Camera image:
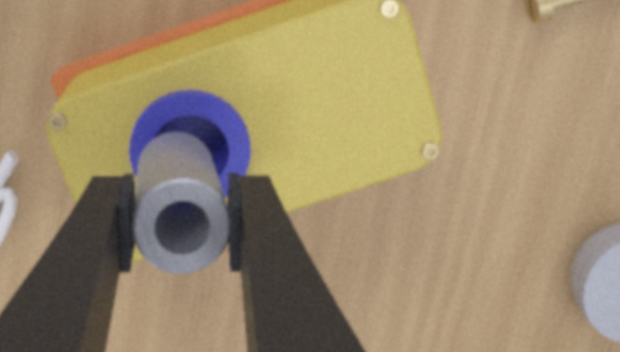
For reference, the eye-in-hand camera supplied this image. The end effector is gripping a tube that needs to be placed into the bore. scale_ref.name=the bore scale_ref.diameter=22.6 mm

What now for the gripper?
Swing the tube's back end 3 deg left and 7 deg farther from the camera, pivoting on its leading end. Move the tube 3.7 mm right and 2.2 mm closer to the camera. Then guide it straight in.
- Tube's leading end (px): (175, 168)
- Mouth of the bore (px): (190, 152)
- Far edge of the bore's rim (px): (187, 188)
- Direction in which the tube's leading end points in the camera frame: [-0.08, -0.14, 0.99]
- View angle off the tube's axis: 14 deg
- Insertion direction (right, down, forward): [-0.02, -0.26, 0.97]
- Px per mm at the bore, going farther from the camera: 3.3
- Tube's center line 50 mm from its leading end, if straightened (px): (167, 250)
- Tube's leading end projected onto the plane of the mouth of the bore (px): (176, 158)
